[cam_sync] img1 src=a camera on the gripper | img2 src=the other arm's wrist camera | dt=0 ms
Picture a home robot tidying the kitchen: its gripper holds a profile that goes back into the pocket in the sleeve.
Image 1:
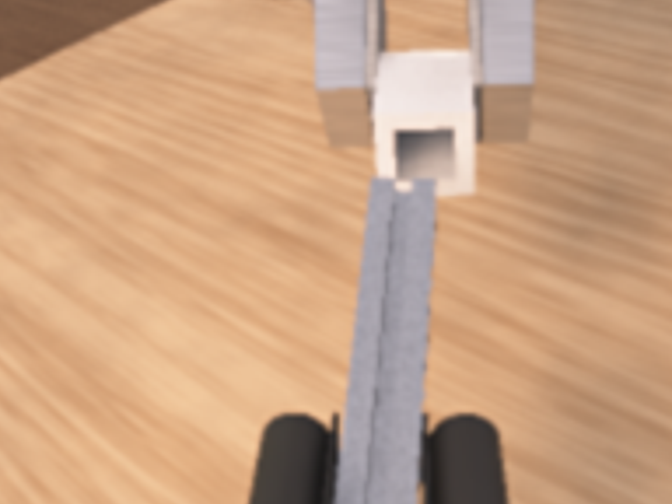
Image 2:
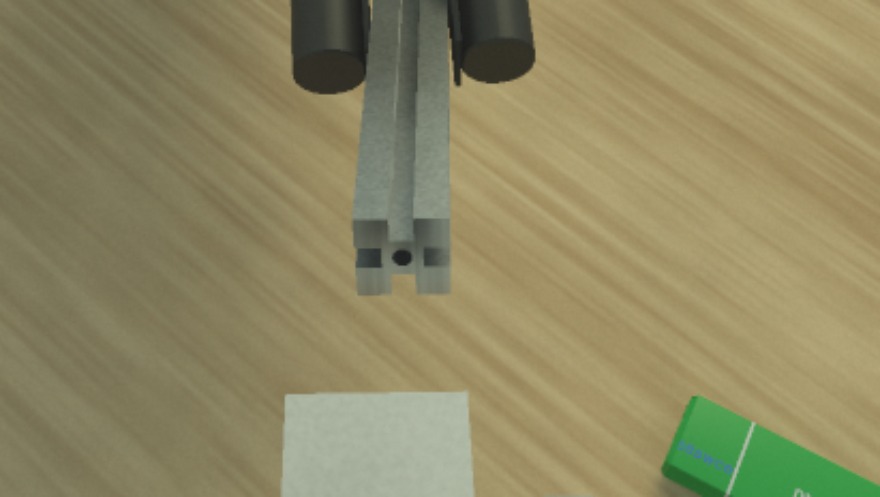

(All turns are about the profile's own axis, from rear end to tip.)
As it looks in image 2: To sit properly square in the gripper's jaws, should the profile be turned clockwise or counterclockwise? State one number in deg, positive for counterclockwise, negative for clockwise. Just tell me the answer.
1
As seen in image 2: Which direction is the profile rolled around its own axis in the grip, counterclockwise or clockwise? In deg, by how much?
1° clockwise
